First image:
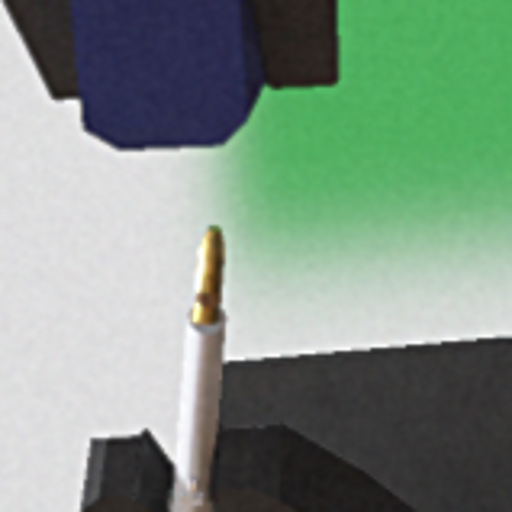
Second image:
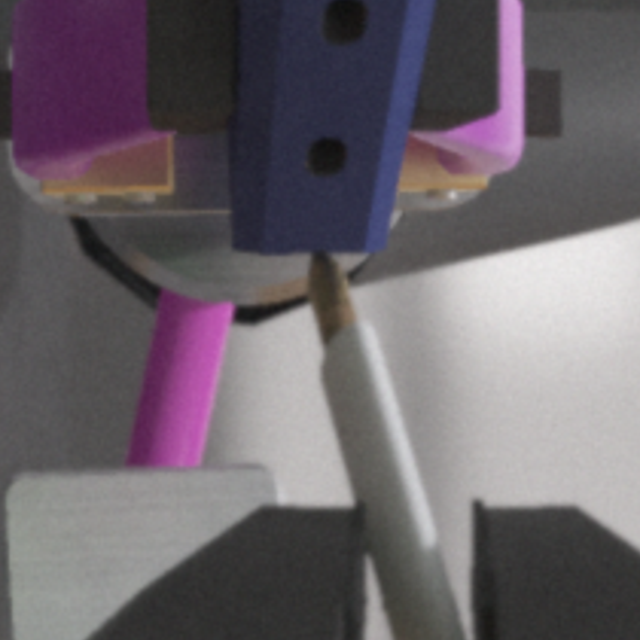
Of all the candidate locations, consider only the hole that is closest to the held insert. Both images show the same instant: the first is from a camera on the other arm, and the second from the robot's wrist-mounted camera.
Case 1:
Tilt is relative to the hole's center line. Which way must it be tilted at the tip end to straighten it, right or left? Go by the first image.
left
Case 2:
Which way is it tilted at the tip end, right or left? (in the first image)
right
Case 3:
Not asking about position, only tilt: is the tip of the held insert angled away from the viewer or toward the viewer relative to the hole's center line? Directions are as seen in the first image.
toward
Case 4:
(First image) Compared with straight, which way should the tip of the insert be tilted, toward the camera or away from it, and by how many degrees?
Away from the camera, 2°
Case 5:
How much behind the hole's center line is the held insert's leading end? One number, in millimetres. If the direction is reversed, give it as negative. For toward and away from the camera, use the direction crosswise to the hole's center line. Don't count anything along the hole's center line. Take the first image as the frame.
+0.7
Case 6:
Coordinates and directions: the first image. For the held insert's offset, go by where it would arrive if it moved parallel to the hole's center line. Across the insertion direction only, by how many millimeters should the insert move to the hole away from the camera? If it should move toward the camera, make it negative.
-0.7 mm
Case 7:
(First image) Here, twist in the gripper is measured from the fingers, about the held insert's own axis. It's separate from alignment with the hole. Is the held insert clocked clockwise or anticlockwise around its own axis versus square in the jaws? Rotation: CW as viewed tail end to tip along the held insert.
clockwise
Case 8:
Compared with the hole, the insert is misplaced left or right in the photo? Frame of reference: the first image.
Right
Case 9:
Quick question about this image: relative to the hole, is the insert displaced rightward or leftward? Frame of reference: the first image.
It's displaced rightward.
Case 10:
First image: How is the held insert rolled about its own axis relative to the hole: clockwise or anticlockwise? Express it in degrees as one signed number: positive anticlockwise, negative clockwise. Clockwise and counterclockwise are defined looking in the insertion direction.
-4
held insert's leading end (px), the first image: (214, 228)
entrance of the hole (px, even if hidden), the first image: (189, 121)
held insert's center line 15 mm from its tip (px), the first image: (202, 376)
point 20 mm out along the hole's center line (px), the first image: (205, 326)
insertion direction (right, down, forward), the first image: [-0.07, -0.98, -0.18]
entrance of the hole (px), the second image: (326, 157)
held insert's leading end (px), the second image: (318, 257)
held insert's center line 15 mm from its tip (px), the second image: (368, 432)
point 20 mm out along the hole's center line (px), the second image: (348, 373)
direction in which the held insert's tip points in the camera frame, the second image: [-0.26, -0.84, 0.48]
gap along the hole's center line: 10.6 mm
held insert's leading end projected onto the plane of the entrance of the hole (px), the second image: (308, 149)
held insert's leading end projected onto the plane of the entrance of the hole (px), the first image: (206, 119)
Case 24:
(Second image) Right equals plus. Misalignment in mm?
-1.3 mm
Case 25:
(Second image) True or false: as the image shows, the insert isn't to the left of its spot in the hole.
False
